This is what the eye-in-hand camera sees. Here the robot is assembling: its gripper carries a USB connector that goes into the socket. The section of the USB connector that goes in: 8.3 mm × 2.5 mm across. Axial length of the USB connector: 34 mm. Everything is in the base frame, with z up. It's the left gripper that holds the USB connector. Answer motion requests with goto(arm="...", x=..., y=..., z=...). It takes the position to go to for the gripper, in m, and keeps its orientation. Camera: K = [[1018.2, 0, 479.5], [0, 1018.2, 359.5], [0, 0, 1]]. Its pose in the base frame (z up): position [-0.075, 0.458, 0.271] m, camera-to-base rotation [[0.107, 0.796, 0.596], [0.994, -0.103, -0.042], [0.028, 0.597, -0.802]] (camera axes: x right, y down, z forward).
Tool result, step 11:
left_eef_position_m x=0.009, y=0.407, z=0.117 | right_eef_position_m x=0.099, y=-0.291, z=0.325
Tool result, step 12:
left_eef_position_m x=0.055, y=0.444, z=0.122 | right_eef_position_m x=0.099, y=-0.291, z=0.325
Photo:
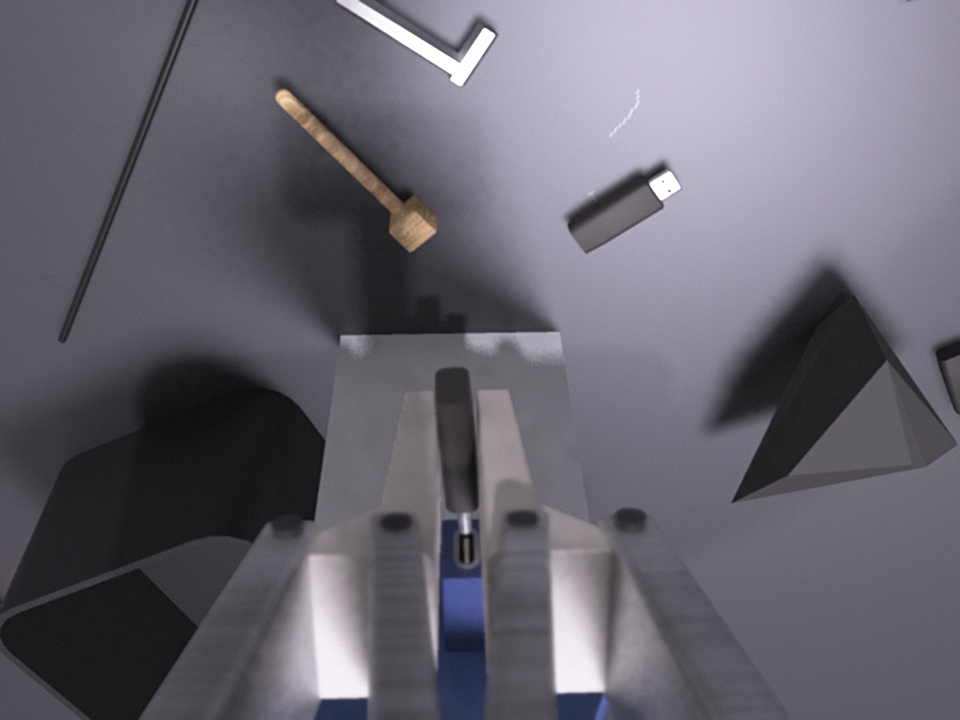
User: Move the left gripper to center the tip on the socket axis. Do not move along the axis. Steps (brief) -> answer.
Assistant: Now at x=0.055, y=0.444, z=0.122
Move by x=0.000, y=0.000, z=0.003
x: 0.055 + 0.000 = 0.055
y: 0.444 + 0.000 = 0.444
z: 0.122 + 0.003 = 0.125
Answer: goto(arm="left", x=0.055, y=0.444, z=0.125)
